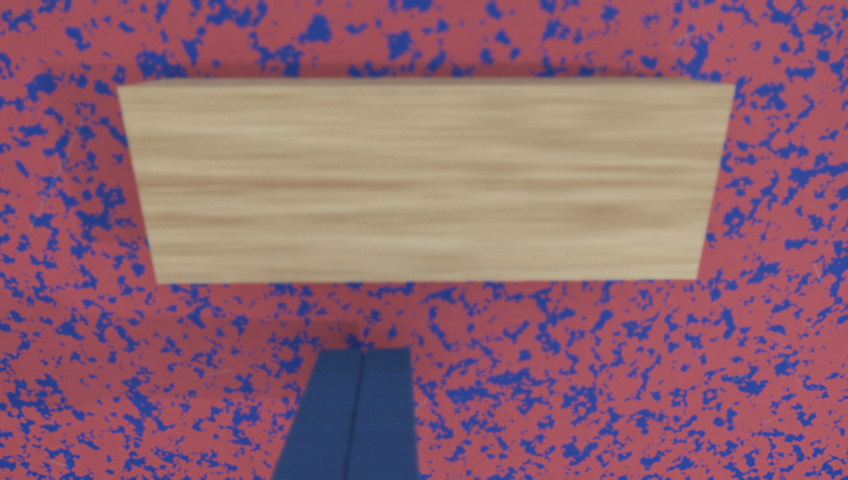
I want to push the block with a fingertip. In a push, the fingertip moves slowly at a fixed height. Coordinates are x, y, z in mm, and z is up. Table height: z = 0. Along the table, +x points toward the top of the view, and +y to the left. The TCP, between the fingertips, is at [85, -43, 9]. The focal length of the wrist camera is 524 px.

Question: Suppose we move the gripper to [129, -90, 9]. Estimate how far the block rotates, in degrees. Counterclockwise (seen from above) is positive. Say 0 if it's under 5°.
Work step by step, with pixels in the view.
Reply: The push goes from [367, 388] to [653, 158].
In the view, it goes mostly right.
The center of mass is at [427, 177].
The push's line passes below the center of mass.
Pushing right, below the center of mass, turns it counterclockwise.
Answer: 27
